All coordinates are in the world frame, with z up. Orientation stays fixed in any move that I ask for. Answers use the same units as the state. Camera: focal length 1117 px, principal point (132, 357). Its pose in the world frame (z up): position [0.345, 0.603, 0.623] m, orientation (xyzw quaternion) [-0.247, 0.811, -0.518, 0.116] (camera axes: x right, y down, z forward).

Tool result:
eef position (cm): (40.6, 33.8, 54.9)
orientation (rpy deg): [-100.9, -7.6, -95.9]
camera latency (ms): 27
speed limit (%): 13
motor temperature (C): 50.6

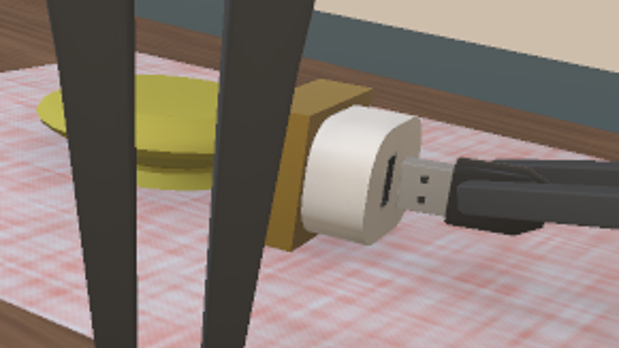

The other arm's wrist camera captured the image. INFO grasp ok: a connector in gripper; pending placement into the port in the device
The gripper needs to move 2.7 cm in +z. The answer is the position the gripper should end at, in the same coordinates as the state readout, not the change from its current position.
(40.6, 33.8, 57.6)
